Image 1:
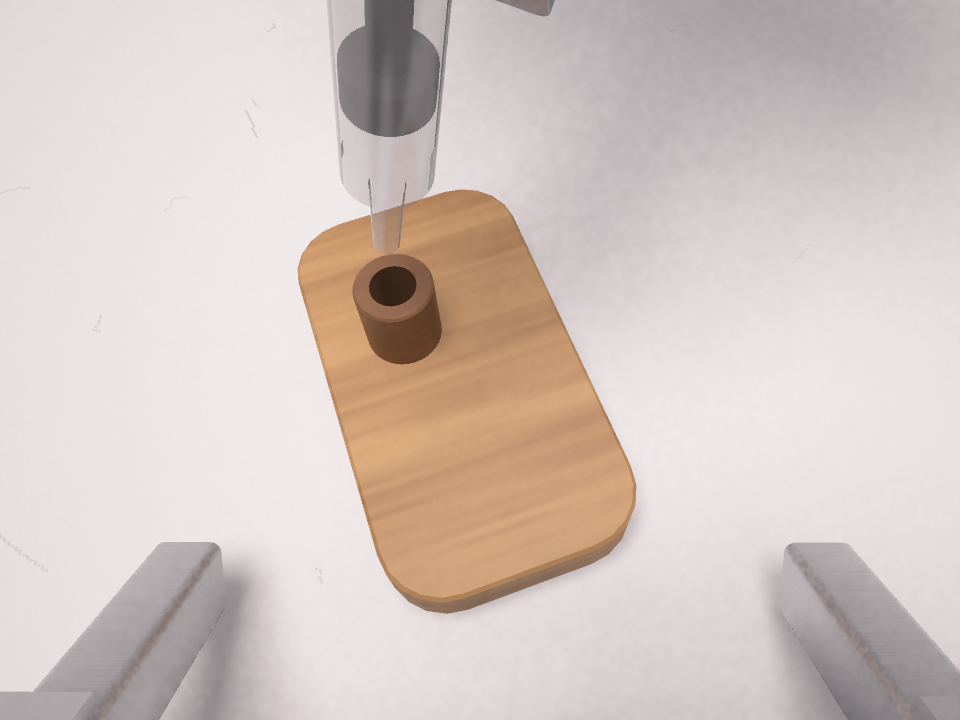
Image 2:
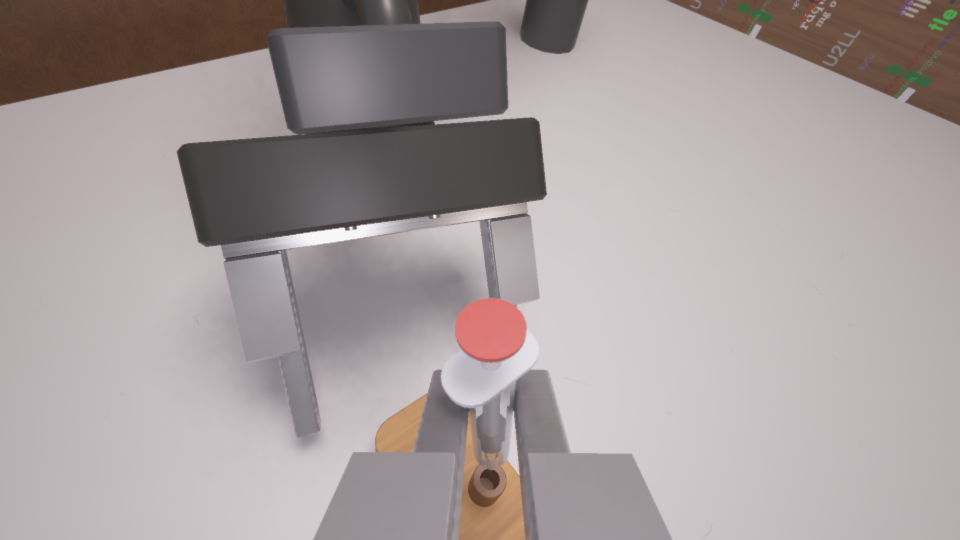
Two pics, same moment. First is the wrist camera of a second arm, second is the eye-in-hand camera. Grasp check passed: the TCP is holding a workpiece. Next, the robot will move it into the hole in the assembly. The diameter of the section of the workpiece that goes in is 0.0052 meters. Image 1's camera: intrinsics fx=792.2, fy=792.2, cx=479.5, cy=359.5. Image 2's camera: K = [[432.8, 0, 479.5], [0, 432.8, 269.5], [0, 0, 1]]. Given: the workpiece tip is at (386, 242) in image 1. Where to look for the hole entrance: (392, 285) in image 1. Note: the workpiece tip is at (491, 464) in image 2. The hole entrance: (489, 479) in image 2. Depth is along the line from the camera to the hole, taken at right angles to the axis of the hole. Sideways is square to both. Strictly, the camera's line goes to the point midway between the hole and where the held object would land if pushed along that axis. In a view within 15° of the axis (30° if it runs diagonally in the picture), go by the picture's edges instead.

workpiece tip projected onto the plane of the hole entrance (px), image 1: (400, 295)
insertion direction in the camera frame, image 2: [-0.15, 0.64, 0.76]
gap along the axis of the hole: 0.0148 m
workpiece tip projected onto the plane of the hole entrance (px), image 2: (485, 475)
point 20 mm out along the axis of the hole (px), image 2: (499, 464)
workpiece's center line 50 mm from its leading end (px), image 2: (491, 412)
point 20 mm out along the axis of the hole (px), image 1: (372, 211)

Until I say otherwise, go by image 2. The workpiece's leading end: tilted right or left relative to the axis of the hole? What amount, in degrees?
right, 8°

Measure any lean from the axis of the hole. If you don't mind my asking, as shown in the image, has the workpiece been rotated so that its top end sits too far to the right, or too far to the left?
Its top end sits 8° too far to the left.

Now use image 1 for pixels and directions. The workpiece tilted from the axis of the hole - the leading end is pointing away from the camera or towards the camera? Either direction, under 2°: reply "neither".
away

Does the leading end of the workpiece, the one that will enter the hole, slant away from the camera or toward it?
away
